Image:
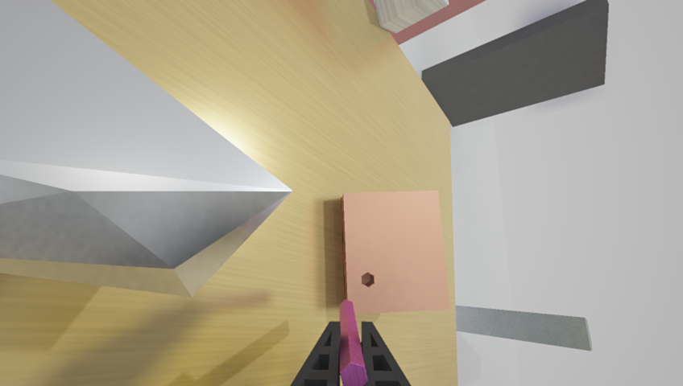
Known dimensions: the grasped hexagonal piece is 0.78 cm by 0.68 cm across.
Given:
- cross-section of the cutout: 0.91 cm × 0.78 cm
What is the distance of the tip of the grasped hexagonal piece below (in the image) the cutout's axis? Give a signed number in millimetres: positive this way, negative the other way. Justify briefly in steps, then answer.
Leading end at [346, 307], cutout at [367, 279]
Gap along the axis ≈ 28.7 mm
Pushed straight in, it lands at [343, 297]
Its miss has a component of 17.3 px down in the image
Scale that way ≈ 1.71 px/mm
Offset = 17.3 / 1.71 = 10.1 mm
Final answer: 10.1

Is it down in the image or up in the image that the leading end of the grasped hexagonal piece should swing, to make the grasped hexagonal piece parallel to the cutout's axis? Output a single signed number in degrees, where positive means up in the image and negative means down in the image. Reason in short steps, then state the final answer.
Leading end at [346, 307]
50 mm back along its center line: [350, 347]
If it were straight, that would be at [358, 338]
The difference has a component of 9.6 px down in the image
At about 3.24 px/mm, that's 9.6 / 3.24 = 3.0 mm
Its rear end leans asin(3.0 / 50) = 3° that way, so its leading end points up in the image
Final answer: -3

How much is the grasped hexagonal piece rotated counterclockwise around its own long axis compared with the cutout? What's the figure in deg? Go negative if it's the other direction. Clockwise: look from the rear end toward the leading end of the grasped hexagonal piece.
11

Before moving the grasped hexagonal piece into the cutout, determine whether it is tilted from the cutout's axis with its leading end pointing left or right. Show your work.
Leading end at [346, 307]
50 mm back along its center line: [350, 347]
If it were straight, that would be at [358, 338]
The difference has a component of 8.0 px left
At about 2.99 px/mm, that's 8.0 / 2.99 = 2.7 mm
Its rear end leans asin(2.7 / 50) = 3° that way, so its leading end points right
Final answer: right
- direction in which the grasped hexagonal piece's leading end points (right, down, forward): [-0.01, 0.13, 0.99]
